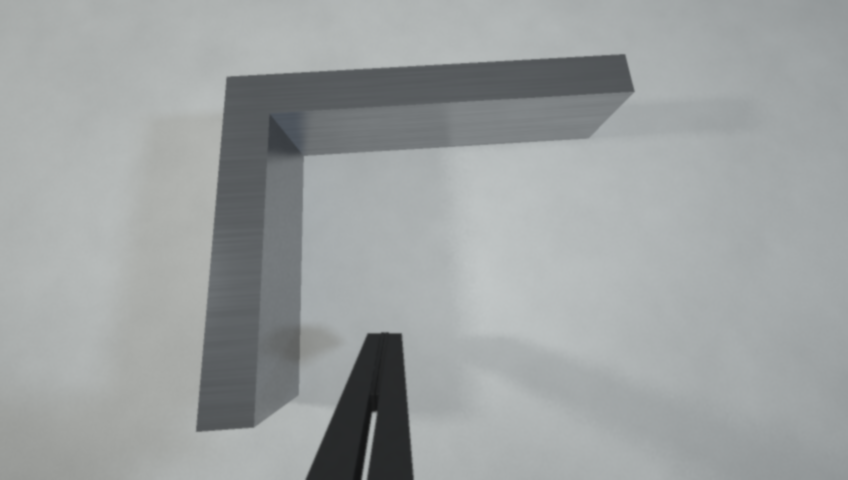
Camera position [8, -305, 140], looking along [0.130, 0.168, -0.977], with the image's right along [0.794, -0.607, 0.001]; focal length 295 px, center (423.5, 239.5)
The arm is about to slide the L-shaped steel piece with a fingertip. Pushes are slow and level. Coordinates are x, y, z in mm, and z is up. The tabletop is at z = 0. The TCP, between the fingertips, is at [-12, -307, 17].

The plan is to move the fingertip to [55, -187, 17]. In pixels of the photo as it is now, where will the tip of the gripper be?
[354, 50]

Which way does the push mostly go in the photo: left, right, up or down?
up

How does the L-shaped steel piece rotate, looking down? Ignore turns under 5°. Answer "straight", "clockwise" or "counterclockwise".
straight

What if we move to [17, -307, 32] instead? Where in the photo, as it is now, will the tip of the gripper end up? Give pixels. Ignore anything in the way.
[446, 293]

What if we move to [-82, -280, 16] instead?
[198, 398]

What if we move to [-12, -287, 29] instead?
[350, 299]
